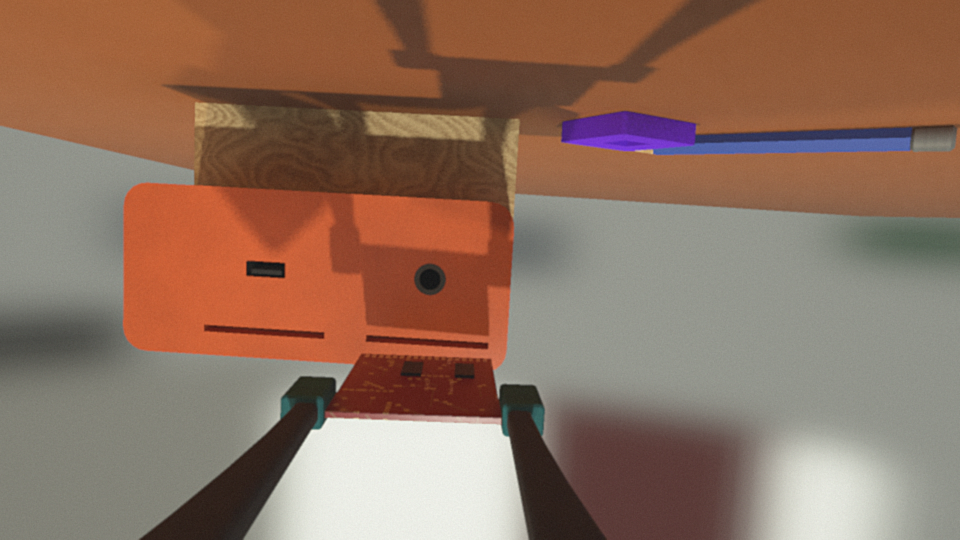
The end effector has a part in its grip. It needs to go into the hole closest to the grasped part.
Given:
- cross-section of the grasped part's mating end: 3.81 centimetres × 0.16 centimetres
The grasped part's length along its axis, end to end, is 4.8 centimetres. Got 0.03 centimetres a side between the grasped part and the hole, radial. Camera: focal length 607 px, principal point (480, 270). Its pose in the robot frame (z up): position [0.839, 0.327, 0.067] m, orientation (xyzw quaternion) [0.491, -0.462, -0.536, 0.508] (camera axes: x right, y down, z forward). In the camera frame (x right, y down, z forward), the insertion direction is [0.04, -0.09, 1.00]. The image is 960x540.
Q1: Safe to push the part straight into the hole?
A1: No. Tilt the part's back end 4° to the left and 2° toward the top of the picture, pivoting on its leading end. Shift the part 1.5 mm to the left and 2.2 mm toward the top of the picture. Then guide it straight in.
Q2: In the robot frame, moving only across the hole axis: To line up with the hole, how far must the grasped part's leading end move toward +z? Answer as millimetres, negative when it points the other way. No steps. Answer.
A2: -2.1
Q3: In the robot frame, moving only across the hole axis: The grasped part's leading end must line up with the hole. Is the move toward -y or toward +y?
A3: +y
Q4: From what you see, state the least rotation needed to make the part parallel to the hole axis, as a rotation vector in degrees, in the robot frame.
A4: [0, 2, 4]
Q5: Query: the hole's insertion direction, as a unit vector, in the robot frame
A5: [-1.00, -0.04, 0.00]
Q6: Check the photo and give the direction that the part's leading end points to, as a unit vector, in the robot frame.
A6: [-1.00, 0.03, -0.03]
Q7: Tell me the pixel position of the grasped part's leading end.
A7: (426, 358)
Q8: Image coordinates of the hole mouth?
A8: (426, 342)
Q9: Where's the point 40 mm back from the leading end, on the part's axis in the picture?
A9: (416, 405)
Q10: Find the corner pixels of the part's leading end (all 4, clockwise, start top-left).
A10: (361, 353), (491, 358), (490, 363), (361, 358)
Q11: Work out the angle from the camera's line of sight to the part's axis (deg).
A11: 16°
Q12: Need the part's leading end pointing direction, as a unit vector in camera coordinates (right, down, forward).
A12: [-0.03, -0.12, 0.99]
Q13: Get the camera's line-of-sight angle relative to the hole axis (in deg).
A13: 14°
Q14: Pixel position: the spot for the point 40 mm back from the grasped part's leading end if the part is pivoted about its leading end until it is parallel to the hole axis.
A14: (404, 399)
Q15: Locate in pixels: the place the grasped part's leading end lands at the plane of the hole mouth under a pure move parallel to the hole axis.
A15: (431, 349)
